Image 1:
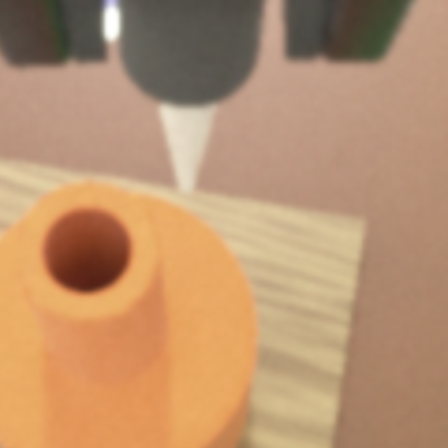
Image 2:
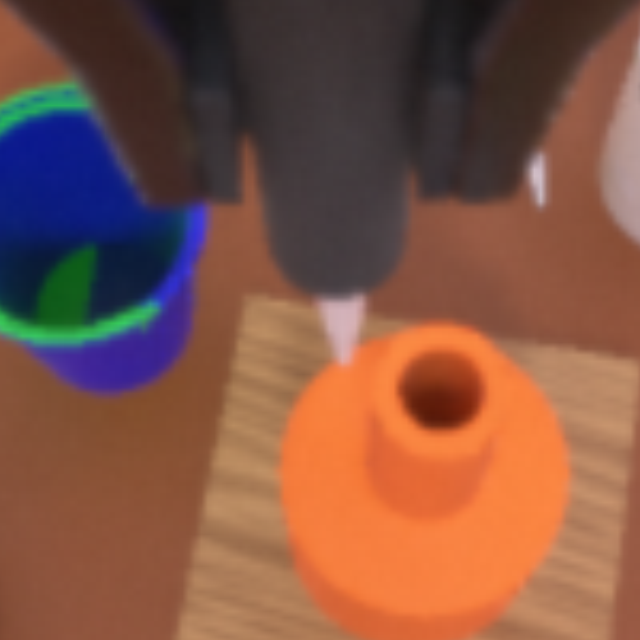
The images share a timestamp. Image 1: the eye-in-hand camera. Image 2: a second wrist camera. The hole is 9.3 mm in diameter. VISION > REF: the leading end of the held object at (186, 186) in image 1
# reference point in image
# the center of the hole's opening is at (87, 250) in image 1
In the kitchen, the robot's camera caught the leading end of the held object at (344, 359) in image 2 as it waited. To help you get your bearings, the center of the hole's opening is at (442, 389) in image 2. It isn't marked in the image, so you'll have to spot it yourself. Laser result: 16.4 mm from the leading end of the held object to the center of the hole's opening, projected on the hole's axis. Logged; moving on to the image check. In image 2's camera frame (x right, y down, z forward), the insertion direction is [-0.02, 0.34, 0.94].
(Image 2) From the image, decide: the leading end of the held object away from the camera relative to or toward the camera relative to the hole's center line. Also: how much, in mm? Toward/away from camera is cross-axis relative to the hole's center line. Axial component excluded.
2.8 mm toward

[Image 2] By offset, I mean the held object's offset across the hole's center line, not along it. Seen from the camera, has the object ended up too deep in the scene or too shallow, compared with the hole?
Too shallow

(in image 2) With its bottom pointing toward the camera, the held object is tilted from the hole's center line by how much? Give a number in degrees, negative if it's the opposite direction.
-1

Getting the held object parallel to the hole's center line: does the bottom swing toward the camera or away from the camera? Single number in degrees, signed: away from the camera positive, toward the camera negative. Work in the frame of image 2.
-1

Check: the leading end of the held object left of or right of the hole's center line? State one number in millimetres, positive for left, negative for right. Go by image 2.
9.9

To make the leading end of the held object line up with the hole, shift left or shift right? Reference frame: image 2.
Right

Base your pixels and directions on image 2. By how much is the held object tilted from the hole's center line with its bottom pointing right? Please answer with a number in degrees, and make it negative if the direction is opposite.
1
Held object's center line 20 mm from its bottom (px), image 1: (187, 109)
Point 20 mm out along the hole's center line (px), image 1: (72, 191)
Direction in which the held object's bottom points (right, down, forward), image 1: [-0.03, 0.35, 0.94]
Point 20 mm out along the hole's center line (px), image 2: (454, 332)
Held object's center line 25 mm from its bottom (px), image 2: (339, 272)
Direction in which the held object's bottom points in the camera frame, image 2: [0.00, 0.33, 0.94]
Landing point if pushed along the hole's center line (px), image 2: (343, 404)
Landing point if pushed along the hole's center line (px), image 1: (188, 235)
